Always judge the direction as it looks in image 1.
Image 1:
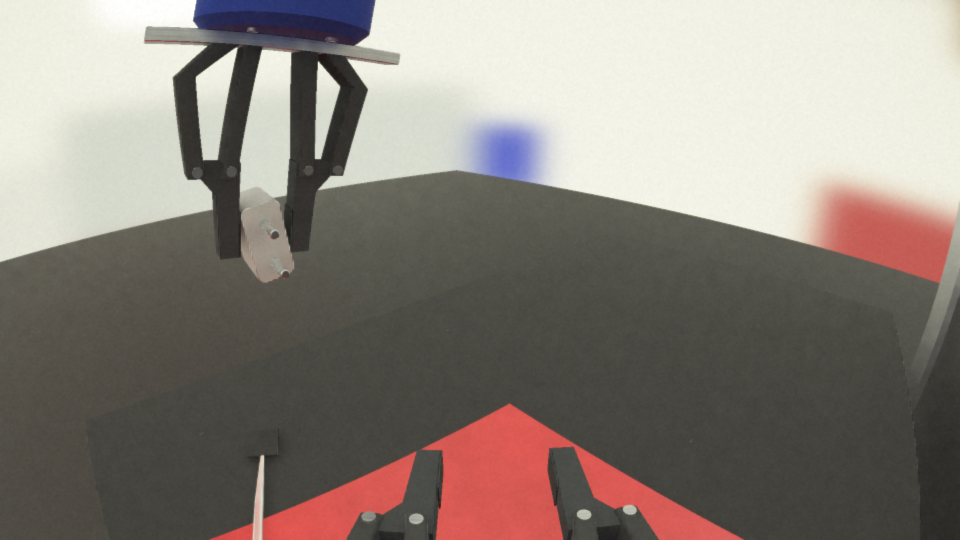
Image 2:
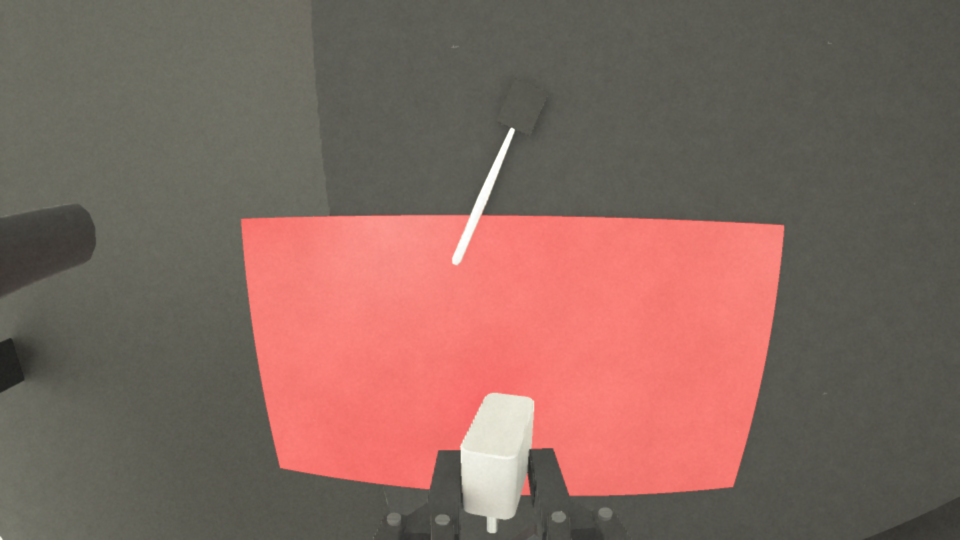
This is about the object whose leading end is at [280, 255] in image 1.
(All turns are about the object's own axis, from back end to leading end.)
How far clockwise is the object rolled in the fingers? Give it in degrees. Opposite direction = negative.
-16
